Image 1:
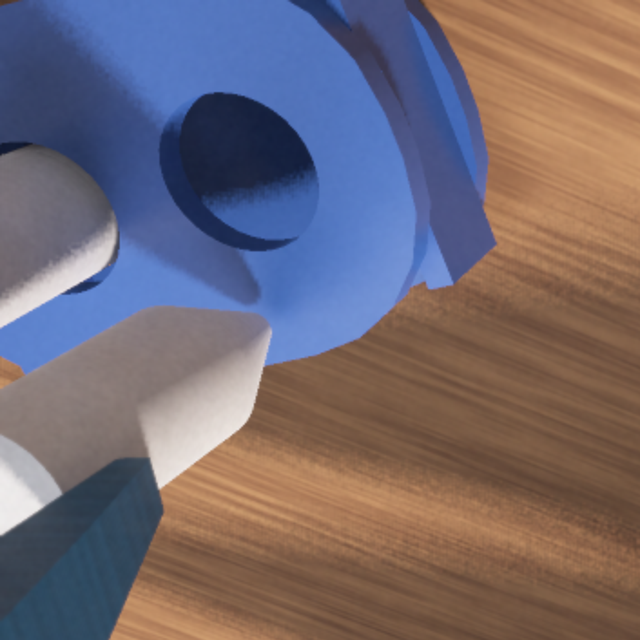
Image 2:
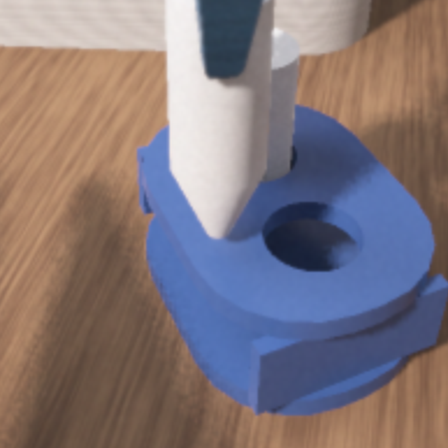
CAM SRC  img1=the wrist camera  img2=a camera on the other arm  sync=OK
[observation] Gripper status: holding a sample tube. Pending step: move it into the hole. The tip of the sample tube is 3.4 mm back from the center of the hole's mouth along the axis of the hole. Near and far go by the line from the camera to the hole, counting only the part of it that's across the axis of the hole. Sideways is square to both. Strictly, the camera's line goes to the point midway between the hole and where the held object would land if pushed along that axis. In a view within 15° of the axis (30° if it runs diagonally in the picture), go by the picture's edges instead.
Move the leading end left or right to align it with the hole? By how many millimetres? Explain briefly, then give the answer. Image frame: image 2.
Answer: Leading end at x=218, y=231, hole at x=313, y=235
Gap along the axis ≈ 3.4 mm
Pushed straight in, it lands at x=218, y=246
Its miss has a component of 94.1 px left
Scale that way ≈ 6.09 px/mm
Offset = 94.1 / 6.09 = 15.5 mm
So: 15.5 mm right
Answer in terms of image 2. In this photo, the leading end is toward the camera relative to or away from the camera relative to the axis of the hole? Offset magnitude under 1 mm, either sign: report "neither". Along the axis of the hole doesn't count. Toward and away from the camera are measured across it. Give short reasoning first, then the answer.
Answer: Image 2: leading end at x=218, y=231, hole at x=313, y=235
Image 1: leading end at x=255, y=328, hole at x=239, y=173
Let g be the gap along the axis, d the offset away from image 2's camera, and s the offset to the right in image 2
s ≈ -15.5 mm
In image 2 it looks -1.1 mm out along the axis: 0.73 g + 0.68 d + 0.05 s = -1.1
In image 1 it looks 14.2 mm across the axis (down is positive): -0.67 d - 0.74 s = 14.2
Solving: g = 3.4 mm, d = -4.1 mm
So: Toward
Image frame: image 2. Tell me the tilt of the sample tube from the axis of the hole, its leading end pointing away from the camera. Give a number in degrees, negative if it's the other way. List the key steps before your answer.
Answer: If it were straight, the sample tube would be seen about 47° from end-on
It's seen about 51° from end-on
Its tail end leans 51 - 47 = 4° away from the camera, so its leading end points toward the camera
So: -4
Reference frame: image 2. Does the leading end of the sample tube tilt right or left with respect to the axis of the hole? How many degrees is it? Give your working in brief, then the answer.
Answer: Leading end at x=218, y=231
20 mm back along its center line: x=219, y=125
If it were straight, that would be at x=220, y=130
The difference has a component of 2.1 px left
At about 6.84 px/mm, that's 2.1 / 6.84 = 0.3 mm
Its tail end leans asin(0.3 / 20) = 1° that way, so its leading end points right
So: 1° right
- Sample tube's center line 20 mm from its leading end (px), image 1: x=144, y=400
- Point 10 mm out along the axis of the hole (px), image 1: x=190, y=200
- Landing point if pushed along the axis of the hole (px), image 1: x=269, y=317
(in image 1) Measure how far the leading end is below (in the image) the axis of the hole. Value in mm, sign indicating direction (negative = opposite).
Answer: 13.7
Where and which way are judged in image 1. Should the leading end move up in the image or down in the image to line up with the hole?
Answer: Up
